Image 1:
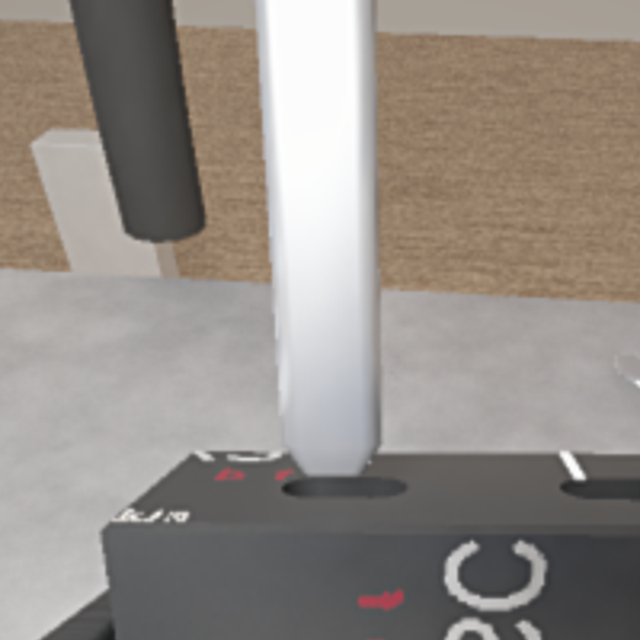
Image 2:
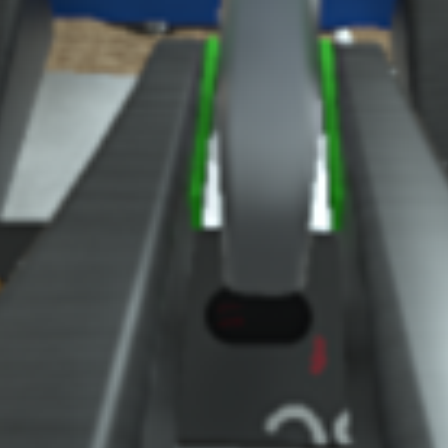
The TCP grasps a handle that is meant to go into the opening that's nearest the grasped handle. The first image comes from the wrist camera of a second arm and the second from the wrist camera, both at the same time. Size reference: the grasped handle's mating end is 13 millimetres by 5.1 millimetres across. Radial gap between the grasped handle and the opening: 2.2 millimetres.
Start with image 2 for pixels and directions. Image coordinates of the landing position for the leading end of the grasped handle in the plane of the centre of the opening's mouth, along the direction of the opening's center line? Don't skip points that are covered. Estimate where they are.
(265, 292)

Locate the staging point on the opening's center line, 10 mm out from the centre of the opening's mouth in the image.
(258, 293)

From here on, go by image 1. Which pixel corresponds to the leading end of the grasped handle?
(333, 472)

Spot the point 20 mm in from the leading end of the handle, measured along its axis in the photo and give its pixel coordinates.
(327, 315)

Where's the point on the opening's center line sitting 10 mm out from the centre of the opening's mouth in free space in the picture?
(342, 415)

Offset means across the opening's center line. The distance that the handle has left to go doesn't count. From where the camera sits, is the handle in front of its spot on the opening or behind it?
in front

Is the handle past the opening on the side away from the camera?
No

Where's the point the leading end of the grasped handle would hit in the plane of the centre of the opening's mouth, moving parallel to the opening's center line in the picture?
(334, 495)

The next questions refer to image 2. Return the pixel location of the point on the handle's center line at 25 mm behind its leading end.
(266, 220)

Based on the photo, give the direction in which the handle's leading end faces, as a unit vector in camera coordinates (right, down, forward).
[-0.01, 0.62, 0.79]

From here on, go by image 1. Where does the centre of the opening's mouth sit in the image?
(345, 487)

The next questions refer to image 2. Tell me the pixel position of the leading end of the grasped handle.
(265, 285)

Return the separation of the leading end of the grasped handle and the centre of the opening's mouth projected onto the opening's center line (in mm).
3.3

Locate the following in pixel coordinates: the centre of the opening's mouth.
(258, 315)
